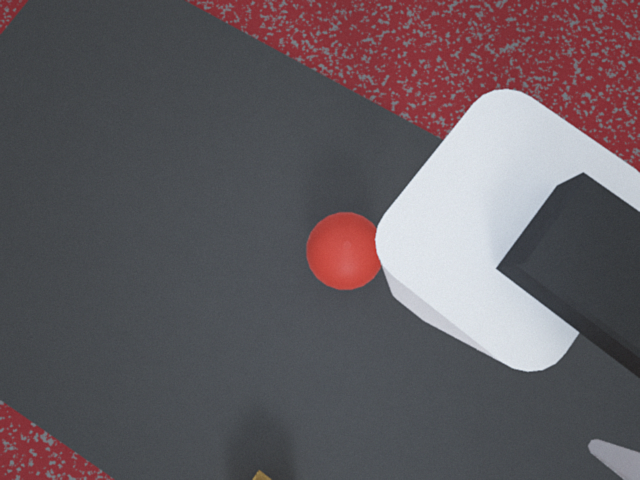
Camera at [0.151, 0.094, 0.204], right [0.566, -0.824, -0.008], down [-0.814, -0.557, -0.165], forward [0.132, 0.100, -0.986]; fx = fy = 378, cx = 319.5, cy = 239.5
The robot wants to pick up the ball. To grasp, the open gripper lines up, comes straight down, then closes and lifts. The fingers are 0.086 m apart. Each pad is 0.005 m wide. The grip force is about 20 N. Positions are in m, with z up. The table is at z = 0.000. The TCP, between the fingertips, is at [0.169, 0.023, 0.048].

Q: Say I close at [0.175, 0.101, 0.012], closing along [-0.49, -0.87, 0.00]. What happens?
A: It's held firmly, and lifts cleanly.
